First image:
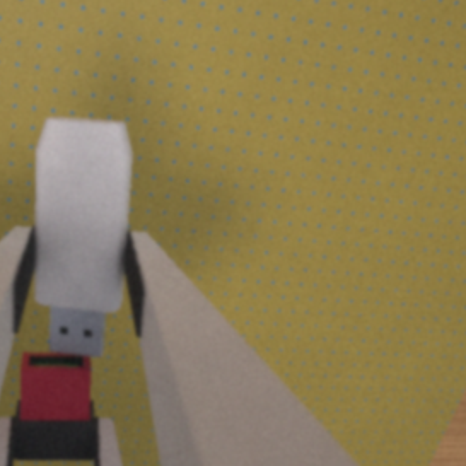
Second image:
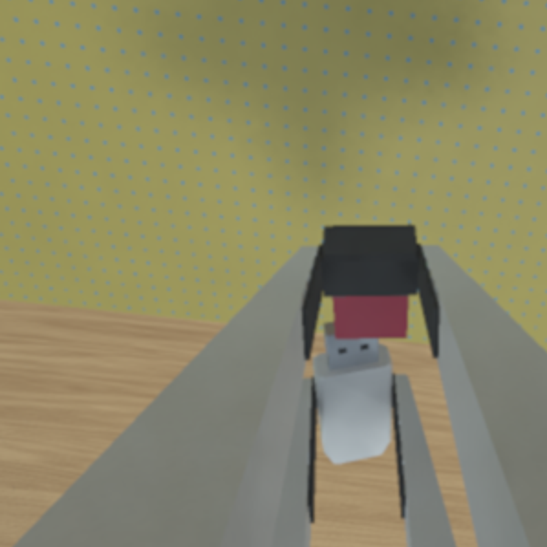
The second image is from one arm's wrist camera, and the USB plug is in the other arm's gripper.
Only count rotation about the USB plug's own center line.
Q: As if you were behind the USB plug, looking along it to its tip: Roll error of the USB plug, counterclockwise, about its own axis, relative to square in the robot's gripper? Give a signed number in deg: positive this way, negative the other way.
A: -11

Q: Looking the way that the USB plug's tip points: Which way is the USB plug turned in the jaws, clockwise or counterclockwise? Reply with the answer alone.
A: clockwise

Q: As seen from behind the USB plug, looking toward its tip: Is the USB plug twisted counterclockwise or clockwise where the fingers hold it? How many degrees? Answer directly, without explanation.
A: 11° clockwise
